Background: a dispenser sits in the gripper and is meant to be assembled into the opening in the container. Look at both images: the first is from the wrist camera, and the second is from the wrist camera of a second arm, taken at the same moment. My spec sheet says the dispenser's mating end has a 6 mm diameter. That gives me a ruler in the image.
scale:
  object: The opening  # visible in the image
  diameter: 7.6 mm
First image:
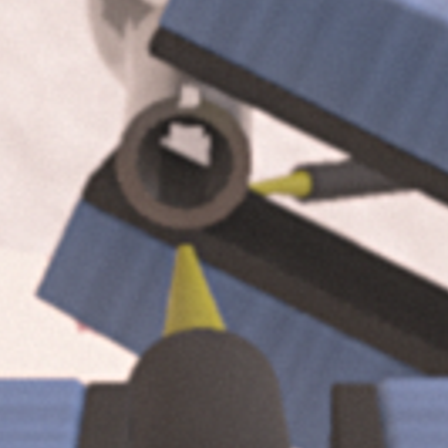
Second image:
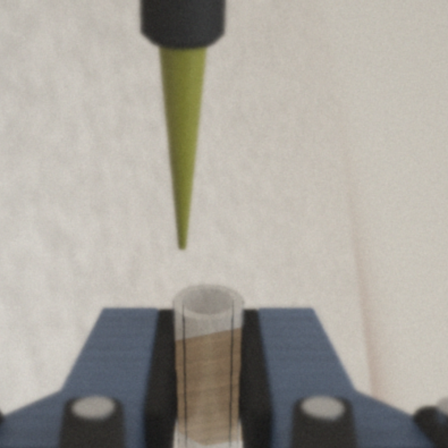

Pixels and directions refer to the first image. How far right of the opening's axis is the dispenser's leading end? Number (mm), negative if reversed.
0.5
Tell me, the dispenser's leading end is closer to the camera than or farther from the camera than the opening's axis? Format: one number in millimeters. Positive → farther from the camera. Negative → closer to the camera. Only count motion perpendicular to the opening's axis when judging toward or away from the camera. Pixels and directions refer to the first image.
4.0
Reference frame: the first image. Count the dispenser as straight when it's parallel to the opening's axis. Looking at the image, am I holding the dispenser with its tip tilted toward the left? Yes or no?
Yes
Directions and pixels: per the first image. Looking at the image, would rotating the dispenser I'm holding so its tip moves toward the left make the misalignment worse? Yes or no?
Yes
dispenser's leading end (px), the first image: [184, 252]
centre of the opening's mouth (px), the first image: [184, 162]
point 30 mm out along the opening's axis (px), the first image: [175, 292]
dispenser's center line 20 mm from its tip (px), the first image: [195, 349]
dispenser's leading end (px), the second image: [182, 248]
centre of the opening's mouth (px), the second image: [208, 301]
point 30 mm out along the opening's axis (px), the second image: [208, 97]
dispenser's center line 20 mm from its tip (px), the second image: [182, 107]
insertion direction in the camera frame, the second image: [0.00, 0.83, 0.55]
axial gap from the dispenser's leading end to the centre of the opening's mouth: 9.7 mm
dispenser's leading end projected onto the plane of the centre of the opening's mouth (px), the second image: [183, 307]
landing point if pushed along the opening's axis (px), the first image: [187, 213]
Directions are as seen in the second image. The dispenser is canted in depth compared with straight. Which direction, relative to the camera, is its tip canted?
Away from the camera
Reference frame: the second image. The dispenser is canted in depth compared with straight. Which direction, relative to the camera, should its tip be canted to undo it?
Toward the camera
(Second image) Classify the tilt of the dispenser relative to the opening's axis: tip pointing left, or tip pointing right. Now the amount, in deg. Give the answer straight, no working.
1 degree left
